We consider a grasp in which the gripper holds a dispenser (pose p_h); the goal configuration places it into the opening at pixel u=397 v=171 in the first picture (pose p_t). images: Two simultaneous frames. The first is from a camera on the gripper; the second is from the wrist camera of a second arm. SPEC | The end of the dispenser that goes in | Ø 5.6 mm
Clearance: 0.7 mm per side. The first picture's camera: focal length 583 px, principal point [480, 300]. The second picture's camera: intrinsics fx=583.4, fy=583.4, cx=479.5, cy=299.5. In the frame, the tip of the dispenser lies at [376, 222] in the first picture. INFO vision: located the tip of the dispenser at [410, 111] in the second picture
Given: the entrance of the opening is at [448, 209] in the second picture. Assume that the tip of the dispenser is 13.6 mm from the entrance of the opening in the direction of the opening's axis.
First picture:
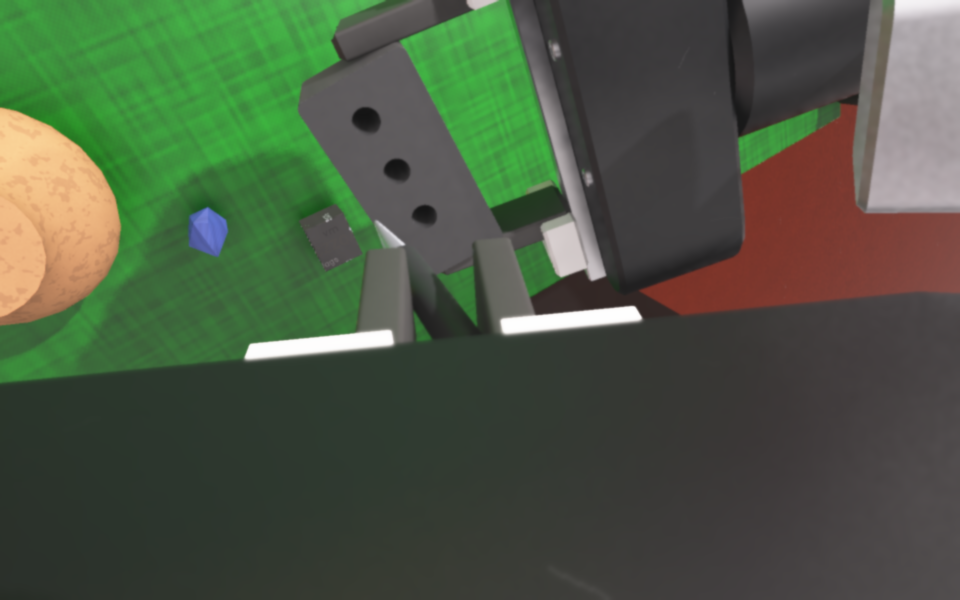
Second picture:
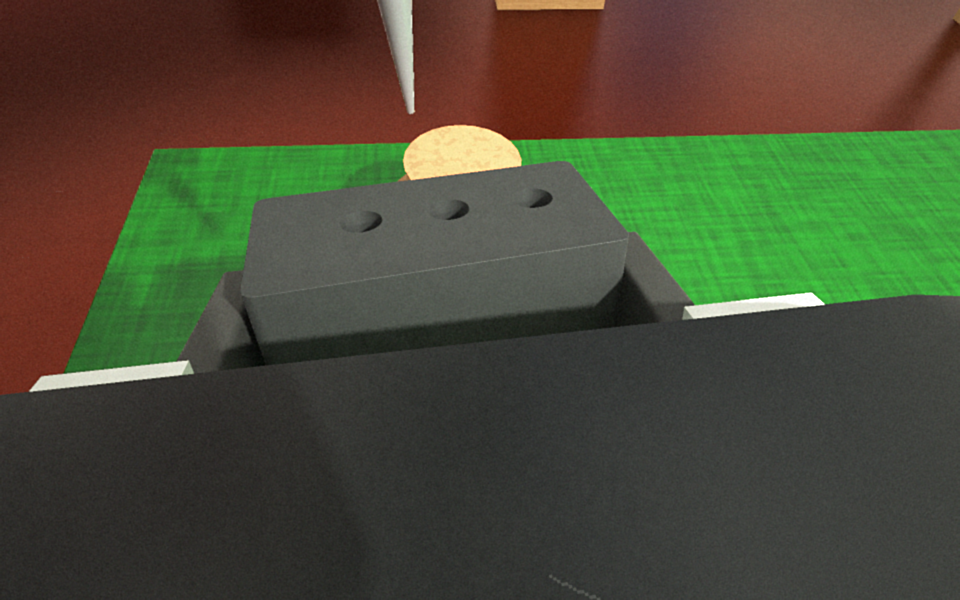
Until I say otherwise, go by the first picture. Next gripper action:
Swing the dispenser's rear end 11 deg left, pivoting on its leading end. Move the dispenser 7.9 mm right and 6.5 mm toward the camera. Then guide it straight in.
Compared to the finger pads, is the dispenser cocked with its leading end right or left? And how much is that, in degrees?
17 deg left
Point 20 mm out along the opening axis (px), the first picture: [405, 200]
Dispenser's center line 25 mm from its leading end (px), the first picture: [406, 265]
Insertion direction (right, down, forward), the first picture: [-0.22, -0.52, 0.83]
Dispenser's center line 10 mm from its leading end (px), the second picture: [402, 52]
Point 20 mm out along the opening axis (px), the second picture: [440, 88]
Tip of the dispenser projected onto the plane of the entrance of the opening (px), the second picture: [418, 186]
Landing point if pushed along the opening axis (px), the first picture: [372, 201]
